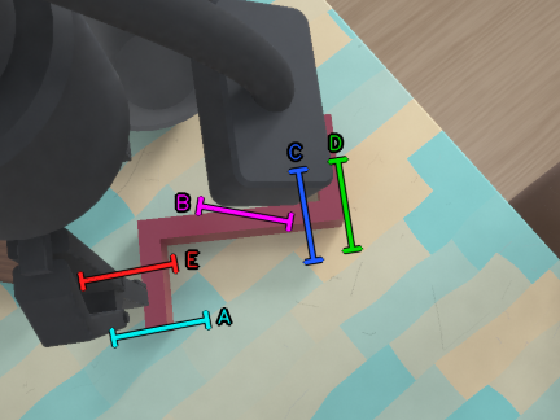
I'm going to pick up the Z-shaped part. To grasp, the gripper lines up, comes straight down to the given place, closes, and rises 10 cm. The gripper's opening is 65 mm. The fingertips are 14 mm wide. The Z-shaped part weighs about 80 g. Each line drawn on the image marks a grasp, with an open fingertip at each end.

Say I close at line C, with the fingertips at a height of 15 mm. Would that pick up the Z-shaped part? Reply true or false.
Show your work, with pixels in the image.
Open fingertips: (298, 170) and (313, 260)
Way in: clear.
The fingers overlap it by 9 mm from their tips.
Width at the pads: 14 mm
Once gripped, the pads press on it head-on.
Weight: about 80 g
Center of mass: (242, 223), 45 mm horizontally from the middle of where it's gripped
The pads can hold that.
Answer: true
